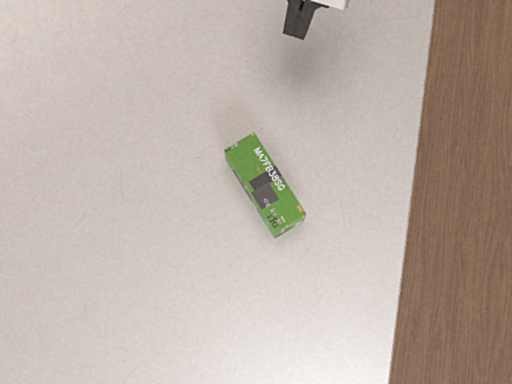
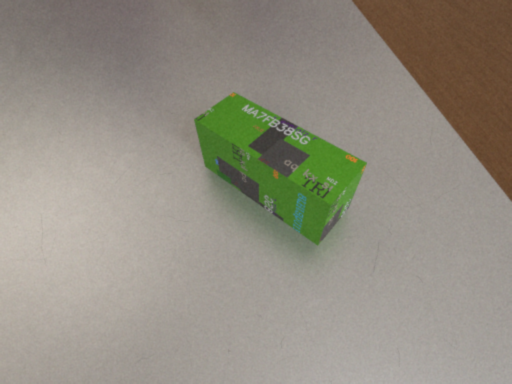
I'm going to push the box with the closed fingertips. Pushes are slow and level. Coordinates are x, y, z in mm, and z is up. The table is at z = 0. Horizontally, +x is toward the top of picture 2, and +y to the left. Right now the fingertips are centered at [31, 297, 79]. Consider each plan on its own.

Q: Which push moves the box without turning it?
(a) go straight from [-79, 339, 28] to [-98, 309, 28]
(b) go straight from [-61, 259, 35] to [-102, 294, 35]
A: (a)

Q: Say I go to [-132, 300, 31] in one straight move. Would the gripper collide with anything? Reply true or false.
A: true

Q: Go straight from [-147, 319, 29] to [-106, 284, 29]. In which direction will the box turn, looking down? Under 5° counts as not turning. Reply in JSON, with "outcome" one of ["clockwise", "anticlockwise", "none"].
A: {"outcome": "clockwise"}

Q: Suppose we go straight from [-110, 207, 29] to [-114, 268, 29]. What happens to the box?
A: It slides, and turns clockwise by about 15° (seen from above).

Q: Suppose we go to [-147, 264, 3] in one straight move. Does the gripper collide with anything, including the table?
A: Yes.

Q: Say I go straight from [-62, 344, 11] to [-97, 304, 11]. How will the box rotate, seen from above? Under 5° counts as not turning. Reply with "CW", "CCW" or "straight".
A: straight
